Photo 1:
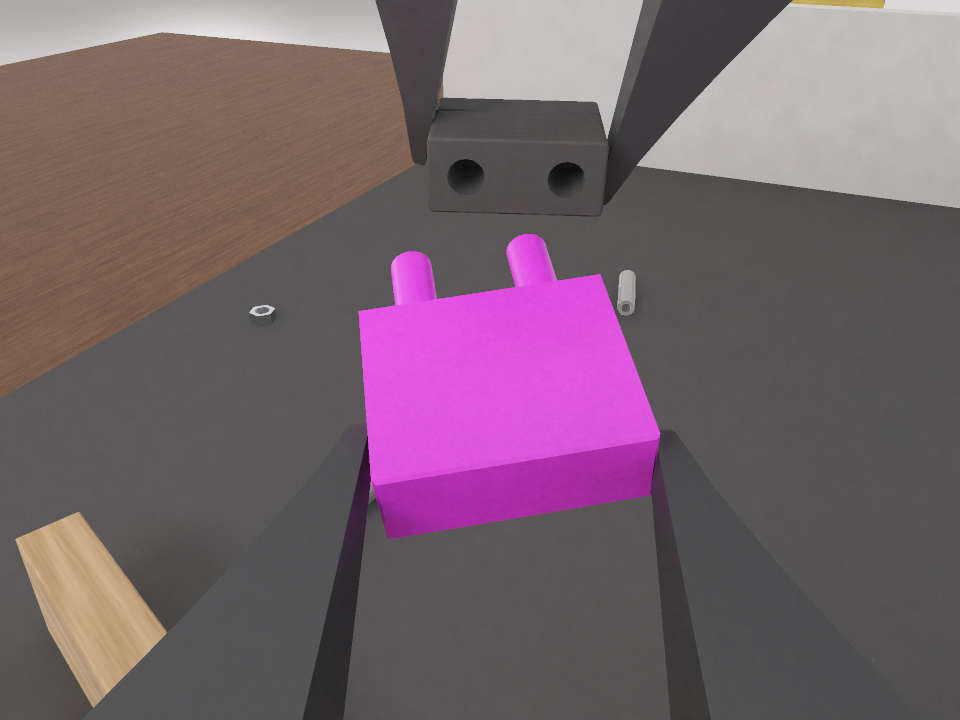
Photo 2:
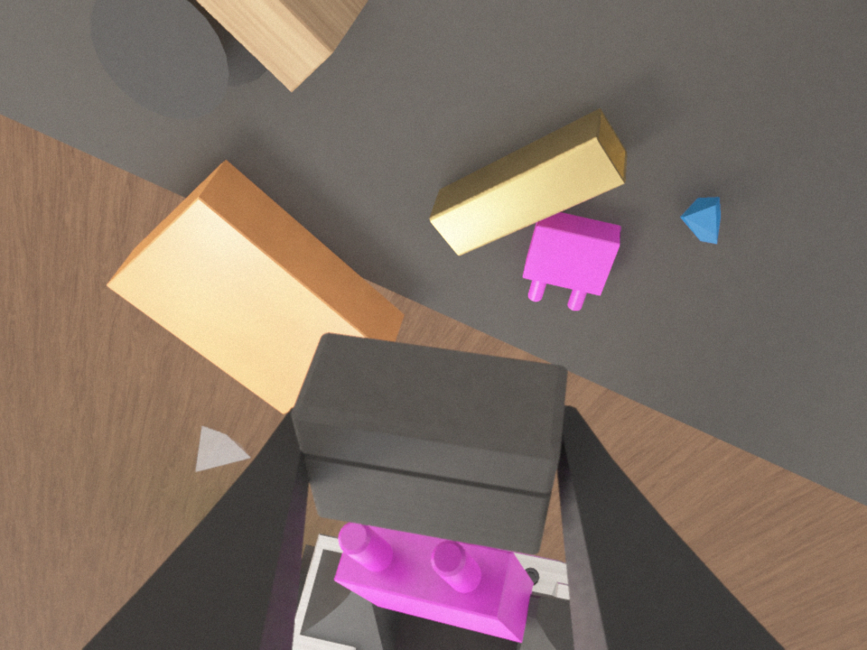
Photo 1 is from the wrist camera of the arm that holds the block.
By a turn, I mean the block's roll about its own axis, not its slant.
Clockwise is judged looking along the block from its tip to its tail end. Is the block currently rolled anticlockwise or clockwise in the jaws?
clockwise
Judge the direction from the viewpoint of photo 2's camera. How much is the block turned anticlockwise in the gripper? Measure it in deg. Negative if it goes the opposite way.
-3
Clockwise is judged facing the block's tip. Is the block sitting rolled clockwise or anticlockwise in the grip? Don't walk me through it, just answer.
clockwise
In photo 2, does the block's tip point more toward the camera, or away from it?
toward
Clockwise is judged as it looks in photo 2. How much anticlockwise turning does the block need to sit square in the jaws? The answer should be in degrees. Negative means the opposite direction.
3
